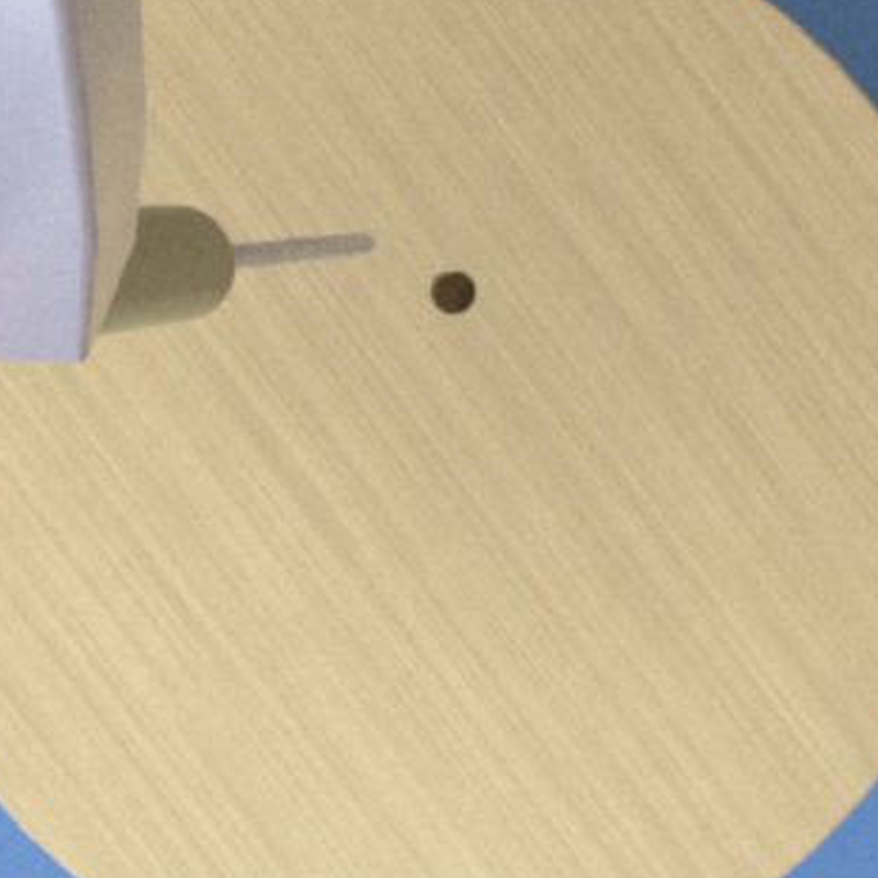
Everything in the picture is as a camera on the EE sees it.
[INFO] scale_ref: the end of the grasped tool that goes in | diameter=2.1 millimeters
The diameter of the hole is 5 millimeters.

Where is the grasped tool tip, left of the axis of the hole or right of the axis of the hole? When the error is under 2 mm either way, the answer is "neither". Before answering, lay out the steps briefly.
Tip at (375,242), hole at (453,292)
Gap along the axis ≈ 33.7 mm
Pushed straight in, it lands at (451,269)
Its miss has a component of 1.7 px left
Scale that way ≈ 9.23 px/mm
Offset = 1.7 / 9.23 = 0.2 mm
Answer: neither
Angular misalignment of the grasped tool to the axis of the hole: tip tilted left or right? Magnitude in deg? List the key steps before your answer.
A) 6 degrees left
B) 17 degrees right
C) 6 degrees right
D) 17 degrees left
Tip at (375,242)
30 mm back along its center line: (235,257)
If it were straight, that would be at (277,207)
The difference has a component of 43.7 px left
At about 13.27 px/mm, that's 43.7 / 13.27 = 3.3 mm
Its back end leans asin(3.3 / 30) = 6° that way, so its tip points right
Answer: C
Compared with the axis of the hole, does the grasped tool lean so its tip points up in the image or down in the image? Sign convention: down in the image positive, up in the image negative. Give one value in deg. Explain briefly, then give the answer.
Tip at (375,242)
30 mm back along its center line: (235,257)
If it were straight, that would be at (277,207)
The difference has a component of 49.7 px down in the image
At about 13.14 px/mm, that's 49.7 / 13.14 = 3.8 mm
Its back end leans asin(3.8 / 30) = 7° that way, so its tip points up in the image
Answer: -7
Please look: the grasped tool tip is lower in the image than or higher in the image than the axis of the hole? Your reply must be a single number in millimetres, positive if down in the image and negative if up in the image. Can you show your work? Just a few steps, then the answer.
Tip at (375,242), hole at (453,292)
Gap along the axis ≈ 33.7 mm
Pushed straight in, it lands at (451,269)
Its miss has a component of 22.2 px up in the image
Scale that way ≈ 9.16 px/mm
Offset = 22.2 / 9.16 = 2.4 mm
Answer: -2.4
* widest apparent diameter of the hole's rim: 46 px
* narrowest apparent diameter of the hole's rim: 45 px
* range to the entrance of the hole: 21.6 cm
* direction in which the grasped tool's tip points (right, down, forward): [0.08, -0.13, 0.99]
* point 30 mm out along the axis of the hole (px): (386,271)
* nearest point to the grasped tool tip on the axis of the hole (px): (377,268)
